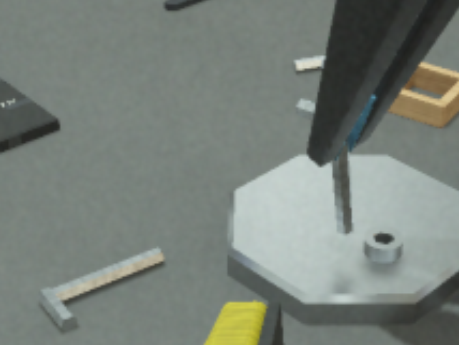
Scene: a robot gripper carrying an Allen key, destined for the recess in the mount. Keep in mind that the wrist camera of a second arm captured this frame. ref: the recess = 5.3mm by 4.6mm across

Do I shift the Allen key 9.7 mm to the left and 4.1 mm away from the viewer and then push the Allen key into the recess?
Not yet. That move goes the wrong way. Swing the Allen key's back end 7° to the right, pivoting on its tip. Twist it 20° anticlockwise, as seen from its back end. Move the Allen key 9.7 mm to the right and 4.1 mm away from the viewer. Then slide it straight in.
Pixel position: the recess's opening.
(383, 237)
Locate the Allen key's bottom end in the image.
(345, 230)
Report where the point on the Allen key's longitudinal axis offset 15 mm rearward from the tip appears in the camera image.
(342, 179)
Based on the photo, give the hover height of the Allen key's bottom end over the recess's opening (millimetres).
4.3
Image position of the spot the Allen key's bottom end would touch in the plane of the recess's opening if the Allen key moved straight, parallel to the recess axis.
(344, 244)
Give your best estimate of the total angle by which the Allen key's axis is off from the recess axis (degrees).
7
